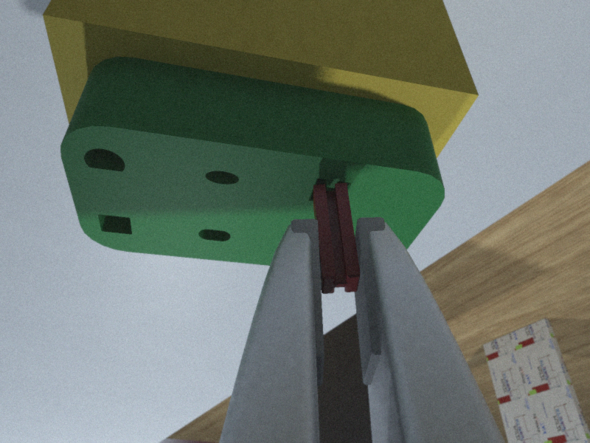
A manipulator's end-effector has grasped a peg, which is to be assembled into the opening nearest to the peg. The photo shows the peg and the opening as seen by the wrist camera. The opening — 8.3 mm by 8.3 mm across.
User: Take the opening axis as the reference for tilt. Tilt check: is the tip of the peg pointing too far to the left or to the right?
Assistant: left

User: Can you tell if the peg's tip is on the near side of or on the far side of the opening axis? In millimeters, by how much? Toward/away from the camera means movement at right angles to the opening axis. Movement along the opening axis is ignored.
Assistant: Near side, 2.6 mm

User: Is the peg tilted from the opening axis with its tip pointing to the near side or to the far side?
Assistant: Near side

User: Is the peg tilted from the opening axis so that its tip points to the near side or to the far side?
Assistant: Near side

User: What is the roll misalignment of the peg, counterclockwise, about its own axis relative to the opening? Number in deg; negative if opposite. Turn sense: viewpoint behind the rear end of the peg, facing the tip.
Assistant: 14

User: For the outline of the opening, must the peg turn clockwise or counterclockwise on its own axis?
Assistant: Clockwise

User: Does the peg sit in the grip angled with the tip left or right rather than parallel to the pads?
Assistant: Left

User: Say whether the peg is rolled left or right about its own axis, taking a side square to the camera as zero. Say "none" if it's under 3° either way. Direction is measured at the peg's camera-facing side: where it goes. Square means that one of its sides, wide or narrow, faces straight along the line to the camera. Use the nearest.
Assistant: Right
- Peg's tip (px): (329, 192)
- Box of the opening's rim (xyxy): [310, 179, 349, 203]
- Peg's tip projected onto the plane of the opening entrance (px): (328, 185)
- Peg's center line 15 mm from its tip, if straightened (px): (332, 243)
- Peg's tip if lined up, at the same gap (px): (329, 199)
